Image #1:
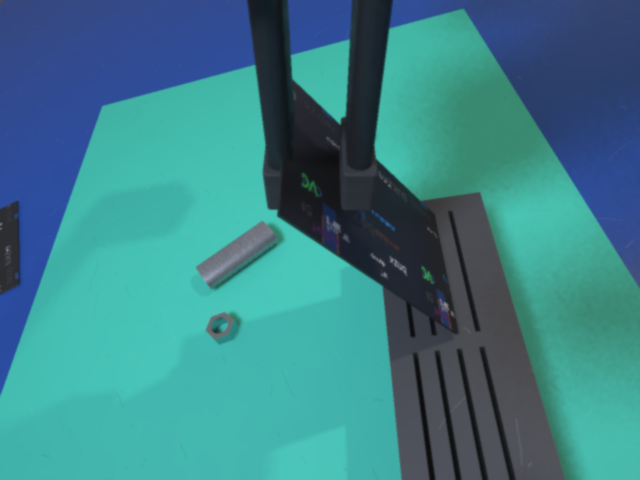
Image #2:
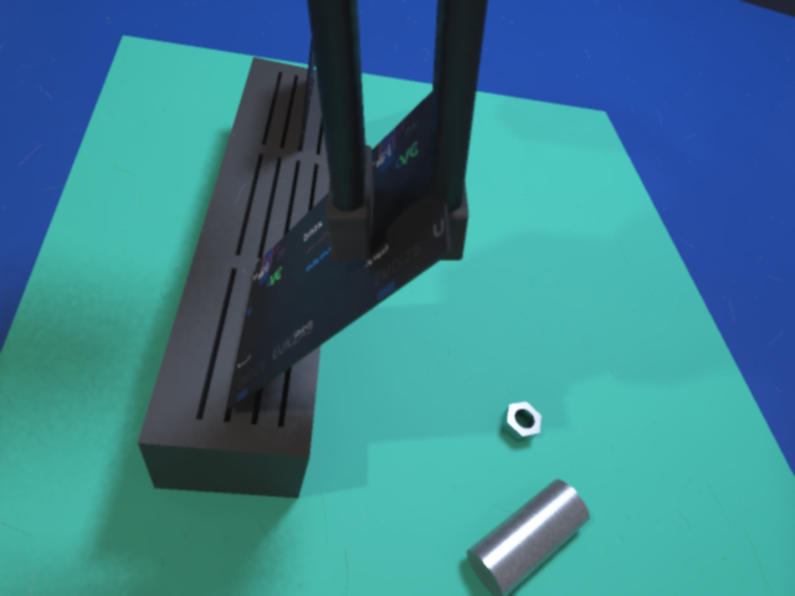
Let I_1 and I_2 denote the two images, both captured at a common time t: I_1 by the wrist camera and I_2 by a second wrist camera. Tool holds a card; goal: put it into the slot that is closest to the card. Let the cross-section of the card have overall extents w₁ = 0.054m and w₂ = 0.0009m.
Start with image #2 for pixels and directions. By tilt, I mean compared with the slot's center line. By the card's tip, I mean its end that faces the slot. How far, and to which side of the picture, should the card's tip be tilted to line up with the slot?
28° to the right

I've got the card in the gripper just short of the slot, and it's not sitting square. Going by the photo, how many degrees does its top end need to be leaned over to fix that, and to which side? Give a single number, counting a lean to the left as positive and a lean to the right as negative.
28°

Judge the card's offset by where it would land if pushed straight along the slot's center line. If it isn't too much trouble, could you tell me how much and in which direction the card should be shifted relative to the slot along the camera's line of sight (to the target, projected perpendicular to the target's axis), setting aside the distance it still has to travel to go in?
1.9 mm toward the camera

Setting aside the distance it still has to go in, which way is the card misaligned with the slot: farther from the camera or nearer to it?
Farther

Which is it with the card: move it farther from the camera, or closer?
Move it closer to the camera, 1.9 mm.
